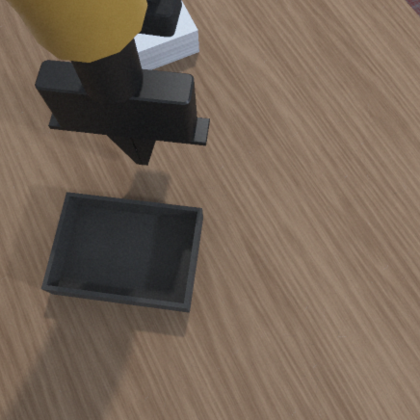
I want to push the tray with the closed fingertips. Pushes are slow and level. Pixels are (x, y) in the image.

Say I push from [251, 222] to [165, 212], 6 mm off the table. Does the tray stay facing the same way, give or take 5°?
No.
